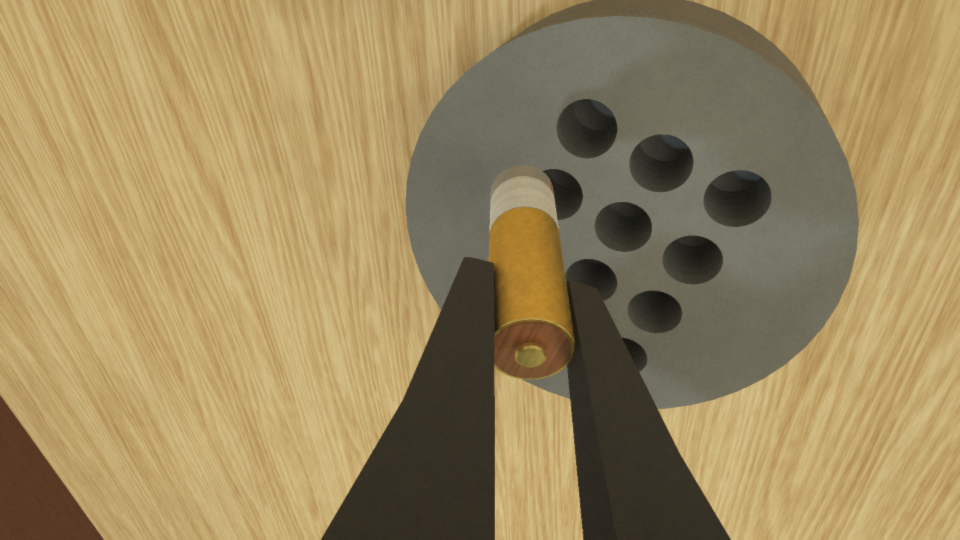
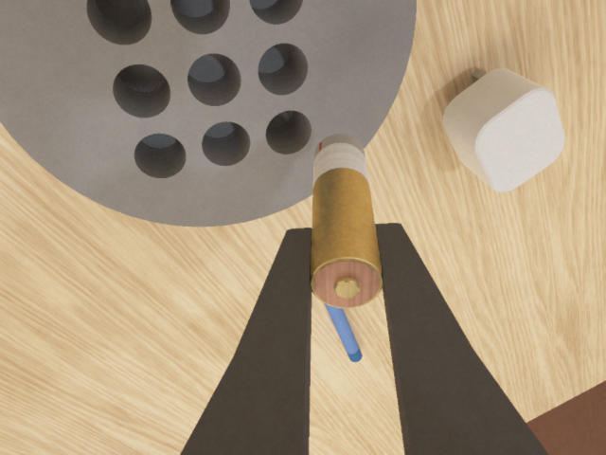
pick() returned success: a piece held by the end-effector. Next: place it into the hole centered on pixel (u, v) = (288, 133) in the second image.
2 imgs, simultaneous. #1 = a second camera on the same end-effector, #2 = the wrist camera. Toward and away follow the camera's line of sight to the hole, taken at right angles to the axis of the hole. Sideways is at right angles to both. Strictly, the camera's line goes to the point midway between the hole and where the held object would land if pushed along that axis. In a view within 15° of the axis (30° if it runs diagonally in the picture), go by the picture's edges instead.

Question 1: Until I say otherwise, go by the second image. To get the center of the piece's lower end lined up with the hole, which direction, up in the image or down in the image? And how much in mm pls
Down, 7.4 mm
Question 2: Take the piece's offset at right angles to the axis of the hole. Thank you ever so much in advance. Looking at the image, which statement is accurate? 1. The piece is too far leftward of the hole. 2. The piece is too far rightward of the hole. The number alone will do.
2
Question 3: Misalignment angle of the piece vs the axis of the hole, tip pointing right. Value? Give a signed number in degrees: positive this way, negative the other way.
17.9
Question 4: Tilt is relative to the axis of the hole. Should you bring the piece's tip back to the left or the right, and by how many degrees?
The left, 17.9°
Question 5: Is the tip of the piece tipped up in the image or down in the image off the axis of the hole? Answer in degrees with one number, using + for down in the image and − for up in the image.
-2.1
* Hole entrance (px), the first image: x=586, y=129
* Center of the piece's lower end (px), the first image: x=521, y=192
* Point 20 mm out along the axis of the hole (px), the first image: x=571, y=156
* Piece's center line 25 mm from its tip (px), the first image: x=525, y=257
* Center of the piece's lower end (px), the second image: x=339, y=156
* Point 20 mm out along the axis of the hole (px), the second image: x=304, y=159
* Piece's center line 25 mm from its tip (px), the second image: x=342, y=209
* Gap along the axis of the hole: 34.0 mm
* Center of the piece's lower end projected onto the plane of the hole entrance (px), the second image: x=305, y=110
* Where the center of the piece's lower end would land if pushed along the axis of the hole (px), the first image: x=554, y=141
